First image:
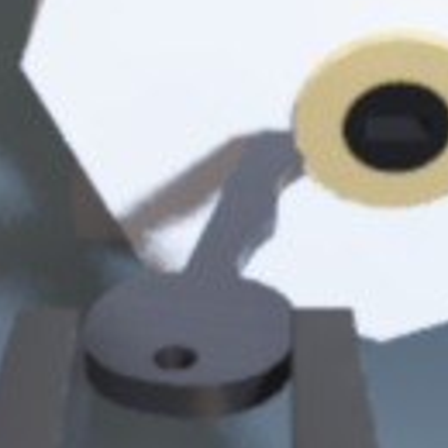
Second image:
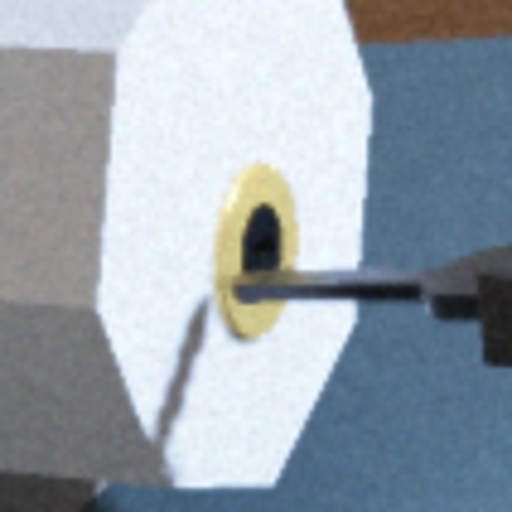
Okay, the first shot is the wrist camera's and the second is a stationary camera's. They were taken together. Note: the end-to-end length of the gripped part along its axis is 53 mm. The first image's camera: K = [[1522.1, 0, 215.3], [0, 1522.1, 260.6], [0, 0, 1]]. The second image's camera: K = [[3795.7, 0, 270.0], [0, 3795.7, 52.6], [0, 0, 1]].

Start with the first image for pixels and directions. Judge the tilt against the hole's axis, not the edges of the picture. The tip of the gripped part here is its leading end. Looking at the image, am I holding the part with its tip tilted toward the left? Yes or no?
No
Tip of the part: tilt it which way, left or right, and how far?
10.7° to the left
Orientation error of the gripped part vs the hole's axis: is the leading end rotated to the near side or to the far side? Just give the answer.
Far side
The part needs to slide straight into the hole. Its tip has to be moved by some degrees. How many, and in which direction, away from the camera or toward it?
10.2 degrees, toward the camera.
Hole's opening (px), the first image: (397, 128)
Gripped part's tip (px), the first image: (285, 139)
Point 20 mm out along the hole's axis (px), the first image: (409, 236)
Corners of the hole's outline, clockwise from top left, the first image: (365, 117), (431, 116), (429, 138), (364, 139)
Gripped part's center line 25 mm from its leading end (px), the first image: (236, 244)
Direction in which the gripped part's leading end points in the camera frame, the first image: [0.23, -0.48, 0.84]
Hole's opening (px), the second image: (261, 251)
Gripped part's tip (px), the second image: (234, 285)
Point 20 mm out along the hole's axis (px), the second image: (398, 261)
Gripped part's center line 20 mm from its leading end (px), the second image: (354, 283)
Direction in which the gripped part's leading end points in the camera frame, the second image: [-0.77, 0.05, 0.63]
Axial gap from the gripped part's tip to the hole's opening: 2.2 mm
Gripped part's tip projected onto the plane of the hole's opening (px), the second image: (219, 284)
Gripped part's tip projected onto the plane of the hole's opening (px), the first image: (285, 128)
